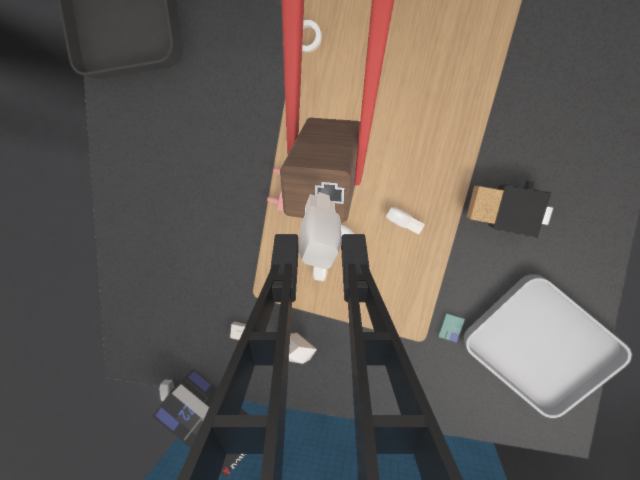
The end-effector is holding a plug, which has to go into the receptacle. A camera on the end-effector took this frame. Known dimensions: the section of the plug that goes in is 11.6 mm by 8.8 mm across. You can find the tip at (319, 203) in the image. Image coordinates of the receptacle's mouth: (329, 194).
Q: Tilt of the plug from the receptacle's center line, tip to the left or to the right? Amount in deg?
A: Left, 9°
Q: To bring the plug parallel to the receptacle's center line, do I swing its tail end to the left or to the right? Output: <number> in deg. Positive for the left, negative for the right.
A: 9
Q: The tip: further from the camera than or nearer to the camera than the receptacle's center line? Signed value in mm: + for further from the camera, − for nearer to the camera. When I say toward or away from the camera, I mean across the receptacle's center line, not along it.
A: -4.8
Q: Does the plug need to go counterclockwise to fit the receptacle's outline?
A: Yes
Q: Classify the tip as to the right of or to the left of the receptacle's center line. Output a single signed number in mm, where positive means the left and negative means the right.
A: 3.0
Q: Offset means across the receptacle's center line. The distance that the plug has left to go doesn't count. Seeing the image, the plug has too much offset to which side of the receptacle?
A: The left
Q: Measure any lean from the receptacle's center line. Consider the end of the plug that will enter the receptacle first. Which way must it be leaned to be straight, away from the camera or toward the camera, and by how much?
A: Toward the camera, 7°
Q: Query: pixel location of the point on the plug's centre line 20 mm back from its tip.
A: (319, 228)
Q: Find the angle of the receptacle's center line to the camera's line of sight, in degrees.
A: 35°
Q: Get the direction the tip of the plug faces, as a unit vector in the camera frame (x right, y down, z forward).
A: [0.00, -0.59, 0.81]
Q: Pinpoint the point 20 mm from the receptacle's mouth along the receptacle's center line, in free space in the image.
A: (322, 219)
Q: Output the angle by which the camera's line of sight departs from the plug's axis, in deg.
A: 31°
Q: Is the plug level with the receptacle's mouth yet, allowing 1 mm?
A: No
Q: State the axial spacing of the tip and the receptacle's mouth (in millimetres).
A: 15.9 mm
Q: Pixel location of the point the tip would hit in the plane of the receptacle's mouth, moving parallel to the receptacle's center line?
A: (326, 184)
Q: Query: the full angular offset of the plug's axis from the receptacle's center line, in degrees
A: 12°
